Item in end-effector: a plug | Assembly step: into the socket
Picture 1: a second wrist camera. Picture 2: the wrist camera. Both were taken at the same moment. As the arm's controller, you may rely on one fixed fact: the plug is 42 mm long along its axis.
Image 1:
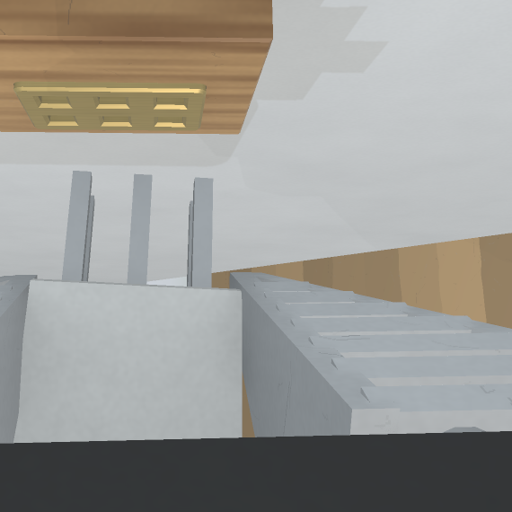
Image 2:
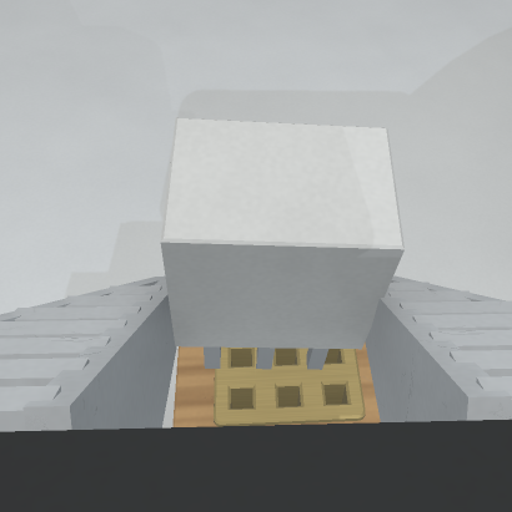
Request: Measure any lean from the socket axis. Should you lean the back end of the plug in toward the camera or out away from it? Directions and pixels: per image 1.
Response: away
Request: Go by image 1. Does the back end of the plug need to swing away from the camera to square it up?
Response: Yes
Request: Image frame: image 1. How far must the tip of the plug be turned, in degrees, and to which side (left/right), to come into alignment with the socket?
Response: 2 degrees, left
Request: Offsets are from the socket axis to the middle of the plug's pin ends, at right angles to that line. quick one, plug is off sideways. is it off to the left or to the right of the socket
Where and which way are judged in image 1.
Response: to the right
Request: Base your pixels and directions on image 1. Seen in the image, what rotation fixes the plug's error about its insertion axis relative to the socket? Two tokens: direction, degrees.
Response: anticlockwise 2
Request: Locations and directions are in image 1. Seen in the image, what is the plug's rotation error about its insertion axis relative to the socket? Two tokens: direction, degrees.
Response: clockwise 2
